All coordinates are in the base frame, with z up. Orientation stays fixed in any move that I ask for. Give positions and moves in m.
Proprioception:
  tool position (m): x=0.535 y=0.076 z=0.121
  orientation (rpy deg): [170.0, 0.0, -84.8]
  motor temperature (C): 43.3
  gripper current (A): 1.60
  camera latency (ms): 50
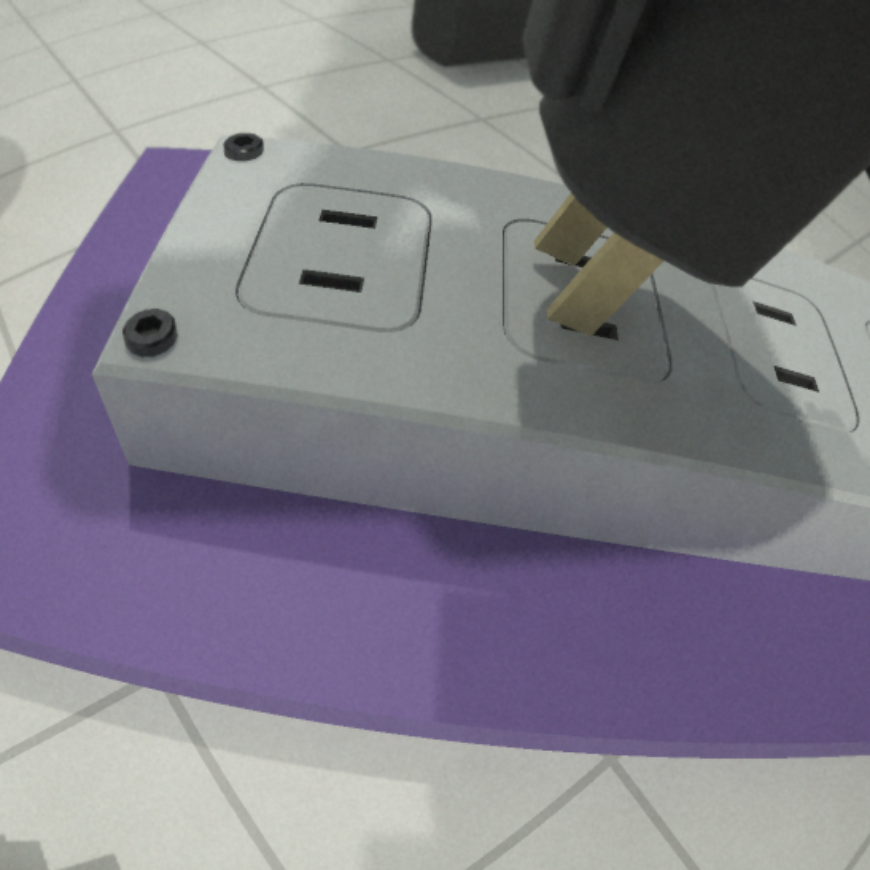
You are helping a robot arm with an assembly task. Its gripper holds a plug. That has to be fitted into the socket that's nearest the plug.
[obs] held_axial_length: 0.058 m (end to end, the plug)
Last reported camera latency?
50 ms

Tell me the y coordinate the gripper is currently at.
0.076 m
